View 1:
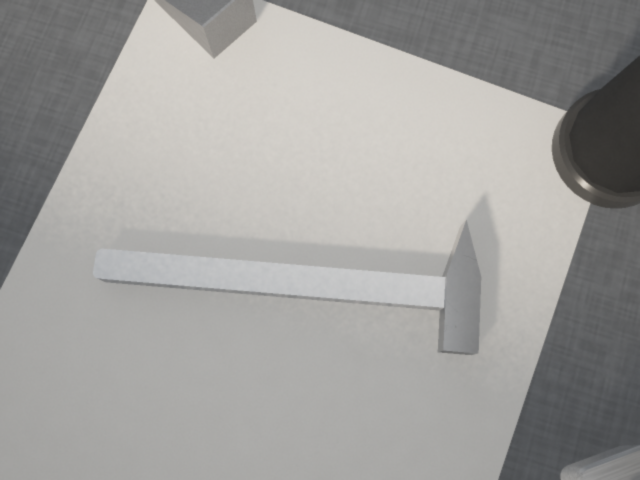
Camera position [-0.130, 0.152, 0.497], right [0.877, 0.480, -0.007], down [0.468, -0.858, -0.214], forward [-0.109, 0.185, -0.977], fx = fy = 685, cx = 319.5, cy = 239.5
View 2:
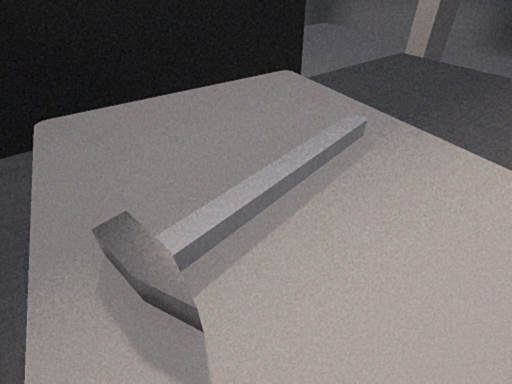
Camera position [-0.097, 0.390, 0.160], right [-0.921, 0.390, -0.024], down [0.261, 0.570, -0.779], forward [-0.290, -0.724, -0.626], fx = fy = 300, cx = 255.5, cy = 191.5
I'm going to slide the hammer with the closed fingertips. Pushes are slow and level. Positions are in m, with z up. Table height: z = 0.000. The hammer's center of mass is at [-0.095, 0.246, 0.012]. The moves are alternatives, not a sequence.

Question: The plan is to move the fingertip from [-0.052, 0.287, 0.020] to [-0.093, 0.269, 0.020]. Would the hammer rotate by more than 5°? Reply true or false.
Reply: true

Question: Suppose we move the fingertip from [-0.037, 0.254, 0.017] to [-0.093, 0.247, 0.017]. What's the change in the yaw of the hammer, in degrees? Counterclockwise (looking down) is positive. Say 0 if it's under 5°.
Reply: 0

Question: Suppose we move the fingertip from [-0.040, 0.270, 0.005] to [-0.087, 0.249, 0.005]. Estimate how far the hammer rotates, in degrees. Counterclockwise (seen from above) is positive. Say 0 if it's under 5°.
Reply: 0

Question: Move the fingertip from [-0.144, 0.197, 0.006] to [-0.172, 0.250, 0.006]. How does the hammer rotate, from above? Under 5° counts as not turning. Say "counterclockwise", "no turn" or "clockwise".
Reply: clockwise

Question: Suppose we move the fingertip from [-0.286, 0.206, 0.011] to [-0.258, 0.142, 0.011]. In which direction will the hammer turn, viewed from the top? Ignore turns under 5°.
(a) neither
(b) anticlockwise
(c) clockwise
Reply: b

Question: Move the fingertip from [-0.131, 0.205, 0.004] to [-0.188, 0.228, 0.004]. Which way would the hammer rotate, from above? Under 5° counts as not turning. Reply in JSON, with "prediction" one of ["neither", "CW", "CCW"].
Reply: {"prediction": "CW"}

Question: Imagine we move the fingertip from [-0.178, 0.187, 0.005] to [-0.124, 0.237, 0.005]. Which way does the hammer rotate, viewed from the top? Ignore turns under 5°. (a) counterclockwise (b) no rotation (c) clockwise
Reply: c

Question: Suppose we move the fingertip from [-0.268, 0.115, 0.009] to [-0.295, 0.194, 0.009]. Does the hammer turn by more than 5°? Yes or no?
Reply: Yes

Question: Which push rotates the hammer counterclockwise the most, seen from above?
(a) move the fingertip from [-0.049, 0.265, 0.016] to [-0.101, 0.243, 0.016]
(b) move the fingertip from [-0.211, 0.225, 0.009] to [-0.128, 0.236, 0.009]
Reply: (b)

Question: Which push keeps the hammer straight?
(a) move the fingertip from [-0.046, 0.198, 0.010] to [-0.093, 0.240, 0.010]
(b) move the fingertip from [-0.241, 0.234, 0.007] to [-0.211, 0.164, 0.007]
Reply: (a)
